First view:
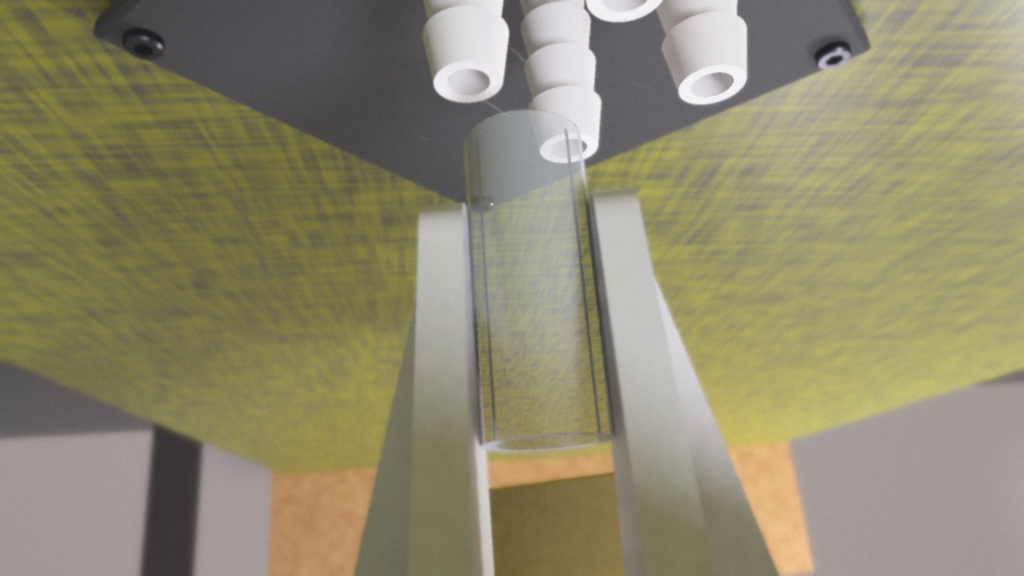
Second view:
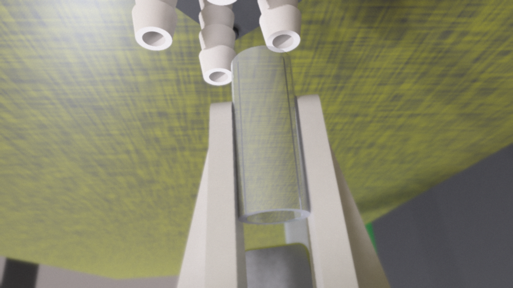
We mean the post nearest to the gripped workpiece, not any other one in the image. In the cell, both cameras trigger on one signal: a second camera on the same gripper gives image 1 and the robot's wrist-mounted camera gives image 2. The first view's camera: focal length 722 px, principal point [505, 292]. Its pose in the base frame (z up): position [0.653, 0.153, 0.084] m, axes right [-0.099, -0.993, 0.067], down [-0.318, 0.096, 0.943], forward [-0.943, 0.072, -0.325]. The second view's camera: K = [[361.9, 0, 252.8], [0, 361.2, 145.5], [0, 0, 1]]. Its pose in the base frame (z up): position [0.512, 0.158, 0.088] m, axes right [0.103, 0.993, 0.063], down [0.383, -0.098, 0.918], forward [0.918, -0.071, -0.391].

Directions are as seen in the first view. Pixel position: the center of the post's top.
[468, 82]

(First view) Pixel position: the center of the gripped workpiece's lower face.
[522, 141]

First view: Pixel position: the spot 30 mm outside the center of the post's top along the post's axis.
[483, 328]

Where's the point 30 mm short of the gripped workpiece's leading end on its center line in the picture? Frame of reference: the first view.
[543, 396]

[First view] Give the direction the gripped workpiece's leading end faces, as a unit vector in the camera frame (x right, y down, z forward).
[-0.07, -0.94, 0.33]

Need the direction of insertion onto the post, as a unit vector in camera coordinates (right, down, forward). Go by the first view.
[-0.07, -0.94, 0.33]

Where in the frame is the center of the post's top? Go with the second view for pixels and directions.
[283, 41]

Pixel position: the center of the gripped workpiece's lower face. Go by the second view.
[261, 64]

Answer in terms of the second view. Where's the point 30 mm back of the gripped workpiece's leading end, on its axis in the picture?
[272, 193]

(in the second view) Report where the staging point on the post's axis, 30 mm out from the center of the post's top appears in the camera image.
[296, 159]

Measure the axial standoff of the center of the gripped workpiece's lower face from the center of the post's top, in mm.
7.3 mm

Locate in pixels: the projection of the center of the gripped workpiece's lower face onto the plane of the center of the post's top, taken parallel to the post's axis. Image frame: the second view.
[258, 38]

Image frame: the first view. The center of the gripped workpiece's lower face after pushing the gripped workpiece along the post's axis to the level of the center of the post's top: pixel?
[517, 87]

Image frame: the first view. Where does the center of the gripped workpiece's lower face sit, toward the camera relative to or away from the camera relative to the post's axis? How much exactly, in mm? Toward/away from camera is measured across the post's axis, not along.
Away, 1.8 mm

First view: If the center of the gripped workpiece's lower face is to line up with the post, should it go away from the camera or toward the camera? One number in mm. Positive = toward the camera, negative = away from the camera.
1.8
